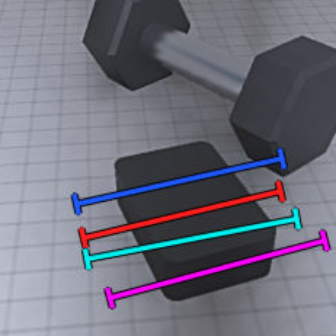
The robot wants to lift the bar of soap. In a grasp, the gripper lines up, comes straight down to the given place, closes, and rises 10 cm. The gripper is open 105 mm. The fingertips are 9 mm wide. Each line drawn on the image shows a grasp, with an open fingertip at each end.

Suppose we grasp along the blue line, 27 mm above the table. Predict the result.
The fingers miss it, and close on air.
